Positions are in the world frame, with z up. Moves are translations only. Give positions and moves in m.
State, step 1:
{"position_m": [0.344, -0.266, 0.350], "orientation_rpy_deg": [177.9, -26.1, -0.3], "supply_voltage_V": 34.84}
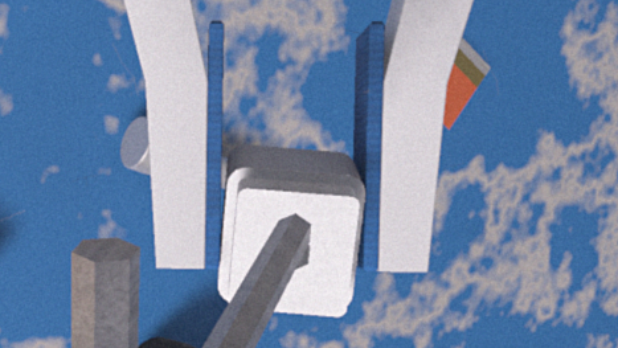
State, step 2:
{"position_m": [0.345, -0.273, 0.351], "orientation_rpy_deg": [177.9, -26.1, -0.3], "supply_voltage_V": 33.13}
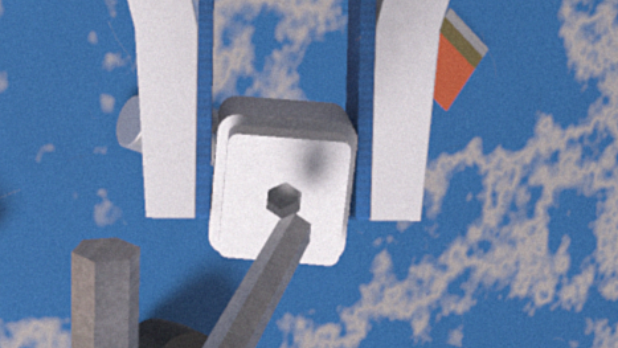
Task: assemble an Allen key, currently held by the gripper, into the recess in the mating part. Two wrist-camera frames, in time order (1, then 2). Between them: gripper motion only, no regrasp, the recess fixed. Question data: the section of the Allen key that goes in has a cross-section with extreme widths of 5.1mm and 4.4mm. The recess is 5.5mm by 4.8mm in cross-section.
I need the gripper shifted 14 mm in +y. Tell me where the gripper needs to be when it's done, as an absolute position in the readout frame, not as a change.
[0.345, -0.259, 0.351]
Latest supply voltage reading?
33.13 V
